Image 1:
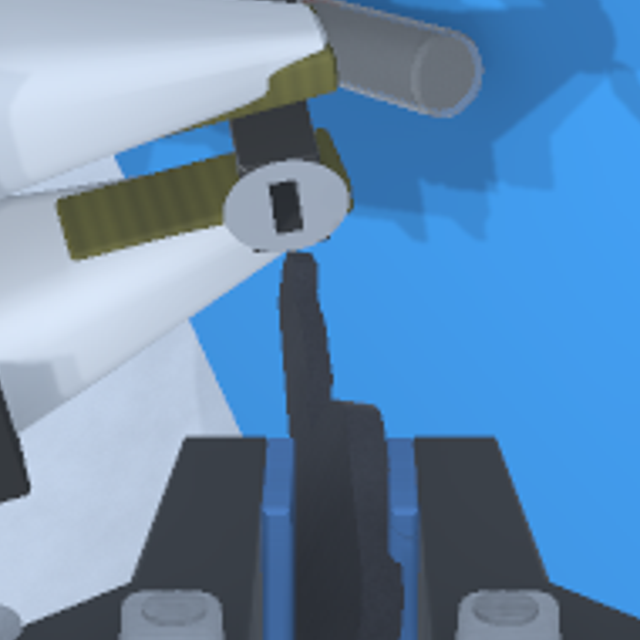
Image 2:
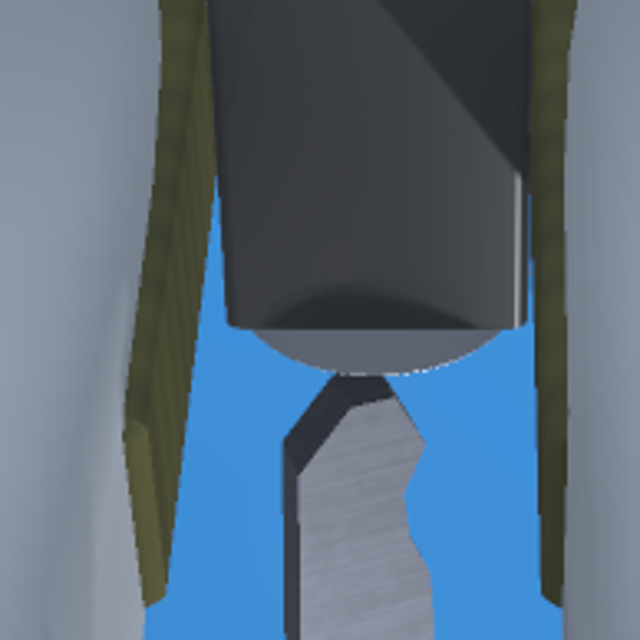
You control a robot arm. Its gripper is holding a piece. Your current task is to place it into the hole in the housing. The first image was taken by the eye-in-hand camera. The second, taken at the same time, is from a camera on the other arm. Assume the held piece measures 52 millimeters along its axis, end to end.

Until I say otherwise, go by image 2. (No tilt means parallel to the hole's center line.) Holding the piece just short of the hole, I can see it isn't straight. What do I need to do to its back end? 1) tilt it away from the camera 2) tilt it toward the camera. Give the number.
1

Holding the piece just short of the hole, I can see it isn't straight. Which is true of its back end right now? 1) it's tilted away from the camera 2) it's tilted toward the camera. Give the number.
2

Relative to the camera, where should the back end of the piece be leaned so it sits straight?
Away from the camera

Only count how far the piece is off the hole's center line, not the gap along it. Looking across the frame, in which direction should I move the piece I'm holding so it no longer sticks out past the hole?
To the right.
